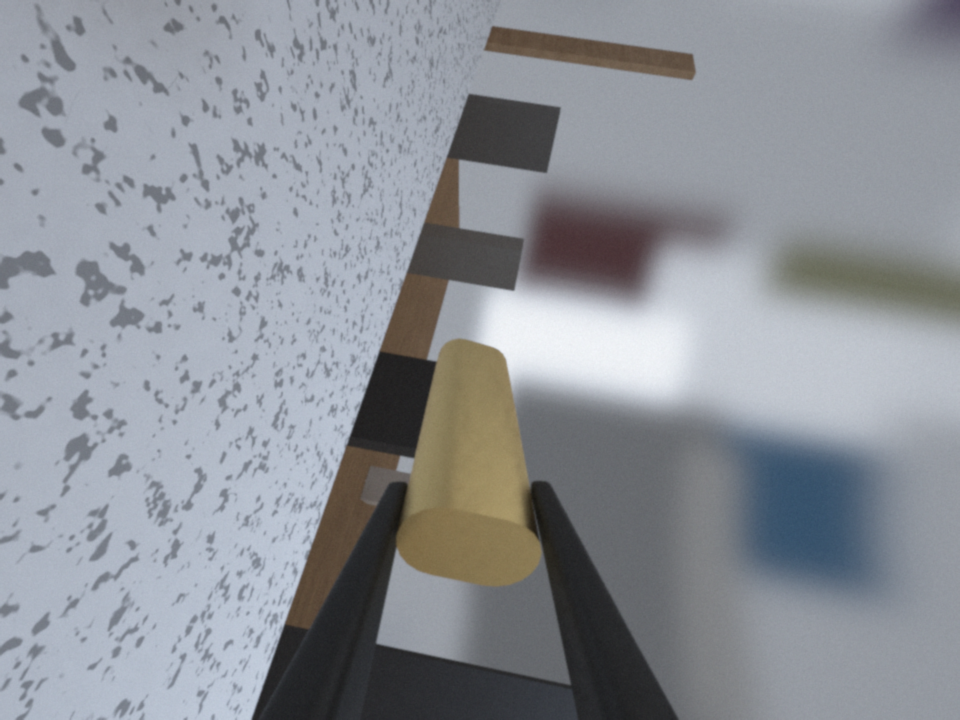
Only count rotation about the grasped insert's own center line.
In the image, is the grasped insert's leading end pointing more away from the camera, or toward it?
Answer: Away
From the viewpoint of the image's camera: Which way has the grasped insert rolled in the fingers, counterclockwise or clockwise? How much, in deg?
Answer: Clockwise, 16 degrees
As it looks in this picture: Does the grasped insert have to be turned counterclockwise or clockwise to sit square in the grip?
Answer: Counterclockwise
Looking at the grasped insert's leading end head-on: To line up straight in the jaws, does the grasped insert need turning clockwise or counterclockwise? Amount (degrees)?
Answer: Clockwise, 16 degrees
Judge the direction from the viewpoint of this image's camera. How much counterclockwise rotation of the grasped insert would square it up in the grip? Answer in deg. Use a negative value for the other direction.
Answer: +16
